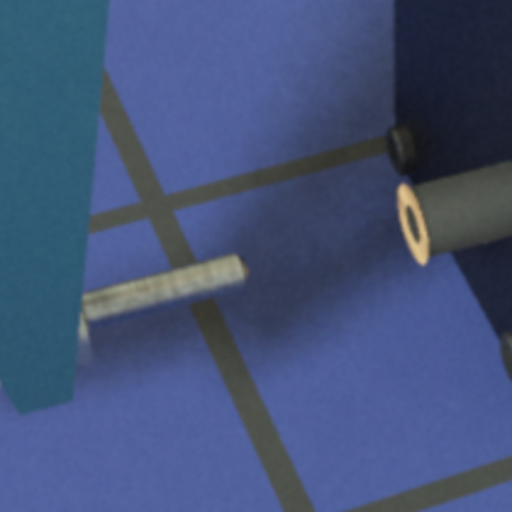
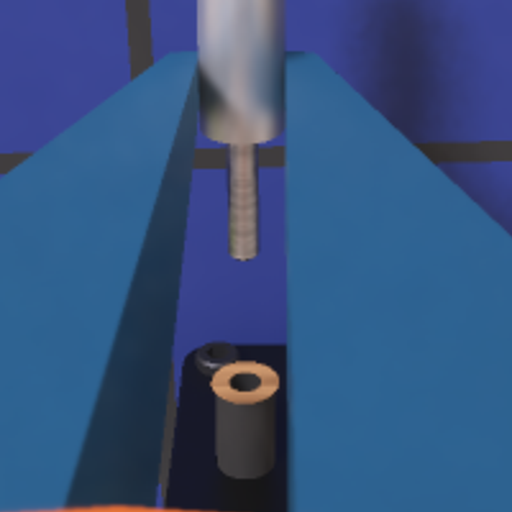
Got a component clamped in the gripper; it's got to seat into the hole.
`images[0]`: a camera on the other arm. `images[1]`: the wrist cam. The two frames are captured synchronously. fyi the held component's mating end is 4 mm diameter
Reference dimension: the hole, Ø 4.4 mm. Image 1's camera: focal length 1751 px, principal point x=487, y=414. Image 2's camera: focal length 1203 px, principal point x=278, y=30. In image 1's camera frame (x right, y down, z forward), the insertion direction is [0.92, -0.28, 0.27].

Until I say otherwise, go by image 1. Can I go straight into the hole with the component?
Yes. It's lined up and straight, so guide it straight in.

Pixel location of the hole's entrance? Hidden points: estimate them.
x=413, y=224

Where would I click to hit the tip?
x=244, y=269

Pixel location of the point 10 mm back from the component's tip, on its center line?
x=153, y=293

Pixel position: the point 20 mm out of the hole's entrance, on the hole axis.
x=237, y=271

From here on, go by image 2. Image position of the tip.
x=243, y=255

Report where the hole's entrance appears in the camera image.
x=245, y=382

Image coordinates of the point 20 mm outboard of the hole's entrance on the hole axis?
x=243, y=250

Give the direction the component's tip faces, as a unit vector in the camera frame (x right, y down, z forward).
[0.00, 0.94, 0.34]

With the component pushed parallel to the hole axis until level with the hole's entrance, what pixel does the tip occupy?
x=245, y=382

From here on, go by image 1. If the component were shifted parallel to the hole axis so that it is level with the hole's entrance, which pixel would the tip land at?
x=413, y=224
